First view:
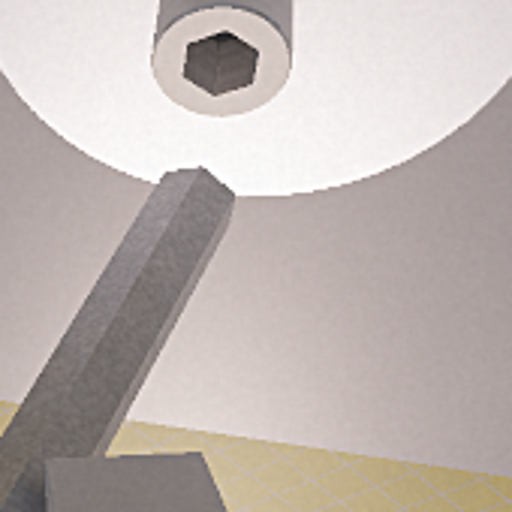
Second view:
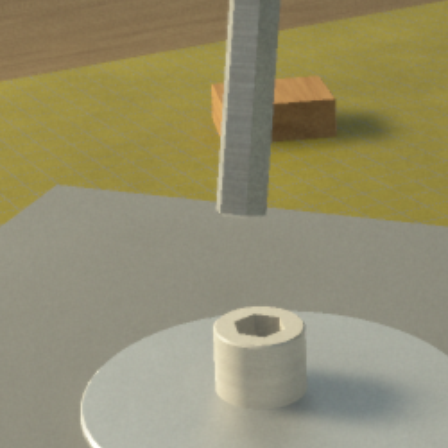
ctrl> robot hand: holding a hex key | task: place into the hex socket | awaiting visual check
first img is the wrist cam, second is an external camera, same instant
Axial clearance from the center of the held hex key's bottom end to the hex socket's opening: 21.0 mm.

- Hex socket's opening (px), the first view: (220, 64)
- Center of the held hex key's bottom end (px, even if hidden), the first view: (199, 195)
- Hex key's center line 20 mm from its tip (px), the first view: (132, 309)
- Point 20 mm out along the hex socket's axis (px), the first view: (211, 169)
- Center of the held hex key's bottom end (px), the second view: (240, 215)
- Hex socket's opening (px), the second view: (259, 325)
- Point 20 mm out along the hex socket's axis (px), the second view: (255, 224)
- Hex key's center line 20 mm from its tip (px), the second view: (247, 105)
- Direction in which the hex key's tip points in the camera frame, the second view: [-0.06, 1.00, 0.05]
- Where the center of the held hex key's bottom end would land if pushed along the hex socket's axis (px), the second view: (244, 321)
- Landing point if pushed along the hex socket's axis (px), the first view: (209, 84)
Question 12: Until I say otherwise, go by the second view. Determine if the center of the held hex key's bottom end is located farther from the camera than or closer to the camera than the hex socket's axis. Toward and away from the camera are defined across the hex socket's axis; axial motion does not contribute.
Farther
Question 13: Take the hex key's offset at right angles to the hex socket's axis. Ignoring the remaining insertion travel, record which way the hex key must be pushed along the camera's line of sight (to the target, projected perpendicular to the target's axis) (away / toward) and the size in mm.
Toward, 1.9 mm
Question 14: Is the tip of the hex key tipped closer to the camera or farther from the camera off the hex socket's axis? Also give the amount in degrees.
15° closer
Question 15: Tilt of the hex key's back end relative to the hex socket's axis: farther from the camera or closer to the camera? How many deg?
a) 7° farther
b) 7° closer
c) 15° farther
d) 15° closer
c
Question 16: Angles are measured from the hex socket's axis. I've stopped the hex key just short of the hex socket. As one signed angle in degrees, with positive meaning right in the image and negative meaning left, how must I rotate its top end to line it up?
-6°
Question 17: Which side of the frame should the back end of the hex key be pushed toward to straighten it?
Left
